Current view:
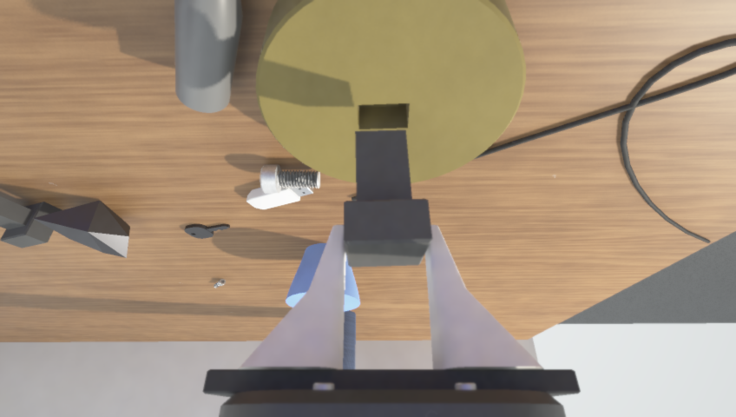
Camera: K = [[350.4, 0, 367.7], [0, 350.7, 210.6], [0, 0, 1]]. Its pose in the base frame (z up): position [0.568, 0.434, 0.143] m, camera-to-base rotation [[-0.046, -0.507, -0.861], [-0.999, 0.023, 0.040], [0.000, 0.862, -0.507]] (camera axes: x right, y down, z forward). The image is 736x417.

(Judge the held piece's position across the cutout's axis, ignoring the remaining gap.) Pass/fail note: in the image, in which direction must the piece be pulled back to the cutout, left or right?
Right
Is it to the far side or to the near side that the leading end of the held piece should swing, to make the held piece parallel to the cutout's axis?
Far side
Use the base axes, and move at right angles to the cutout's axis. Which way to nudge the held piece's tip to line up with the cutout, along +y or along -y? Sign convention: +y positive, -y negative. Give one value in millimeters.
-1.6
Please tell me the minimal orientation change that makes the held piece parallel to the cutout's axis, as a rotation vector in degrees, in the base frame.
[-1, 6, 0]
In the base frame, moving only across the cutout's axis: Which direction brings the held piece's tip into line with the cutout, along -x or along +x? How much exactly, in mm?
3.9 mm -x
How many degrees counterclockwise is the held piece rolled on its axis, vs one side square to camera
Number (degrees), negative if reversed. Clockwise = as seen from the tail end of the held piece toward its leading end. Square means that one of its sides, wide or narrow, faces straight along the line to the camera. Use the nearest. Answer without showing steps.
-4
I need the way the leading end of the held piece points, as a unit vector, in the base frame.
[0.10, 0.03, -0.99]
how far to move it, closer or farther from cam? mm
farther, 4.0 mm
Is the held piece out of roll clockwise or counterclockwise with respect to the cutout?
Clockwise
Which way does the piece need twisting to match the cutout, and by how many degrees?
Counterclockwise, 3°
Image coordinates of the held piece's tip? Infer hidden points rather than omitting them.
(380, 139)
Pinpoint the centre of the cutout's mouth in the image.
(383, 116)
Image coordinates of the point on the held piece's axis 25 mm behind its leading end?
(382, 192)
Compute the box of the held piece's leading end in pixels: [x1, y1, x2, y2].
[355, 129, 405, 148]
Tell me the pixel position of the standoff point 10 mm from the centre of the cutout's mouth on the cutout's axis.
(383, 133)
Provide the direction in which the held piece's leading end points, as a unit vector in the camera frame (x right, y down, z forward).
[-0.03, -0.91, 0.42]
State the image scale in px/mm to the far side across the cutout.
1.6
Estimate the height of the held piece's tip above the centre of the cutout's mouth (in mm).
16.7
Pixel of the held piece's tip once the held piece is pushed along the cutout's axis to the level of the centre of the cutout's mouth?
(379, 110)
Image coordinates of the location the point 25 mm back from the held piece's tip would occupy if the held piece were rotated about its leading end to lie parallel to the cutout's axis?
(381, 188)
